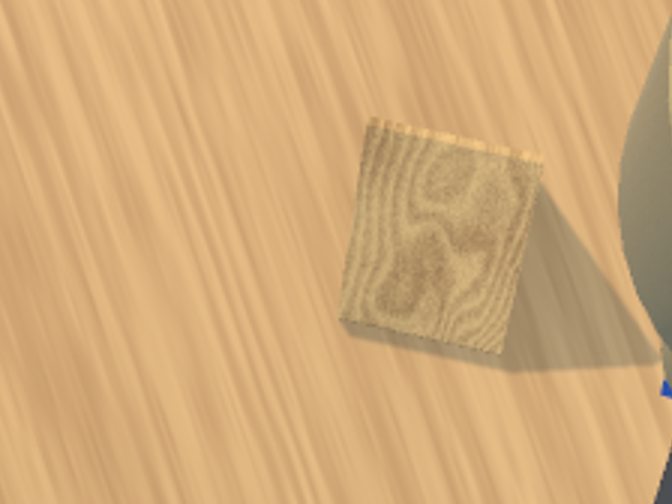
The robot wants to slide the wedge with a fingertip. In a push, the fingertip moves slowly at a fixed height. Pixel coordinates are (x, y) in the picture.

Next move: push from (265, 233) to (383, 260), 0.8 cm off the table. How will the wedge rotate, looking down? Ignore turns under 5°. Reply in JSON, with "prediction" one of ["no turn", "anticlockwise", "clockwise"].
{"prediction": "anticlockwise"}
